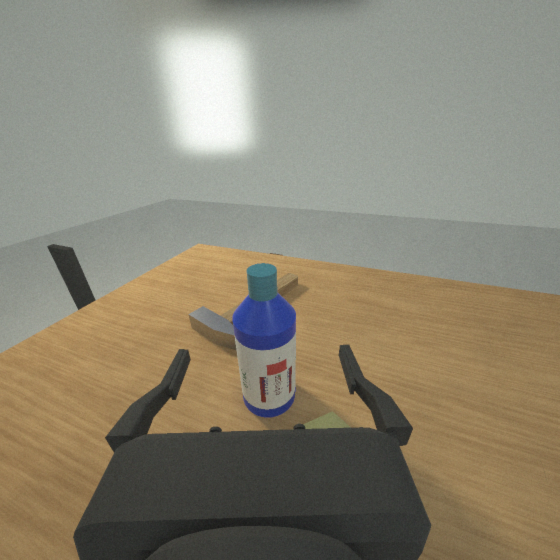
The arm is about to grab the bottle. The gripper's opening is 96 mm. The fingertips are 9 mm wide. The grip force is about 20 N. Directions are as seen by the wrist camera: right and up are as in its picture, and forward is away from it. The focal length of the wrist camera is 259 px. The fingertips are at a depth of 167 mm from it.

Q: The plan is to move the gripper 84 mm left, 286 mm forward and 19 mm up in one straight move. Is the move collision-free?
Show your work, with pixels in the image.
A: Path of the gripper's tip: (264, 352) to (225, 295)
Height above the table: 159 mm to 38 mm
After 90 mm, a finger hits the bottle at (293, 322).
Answer: No
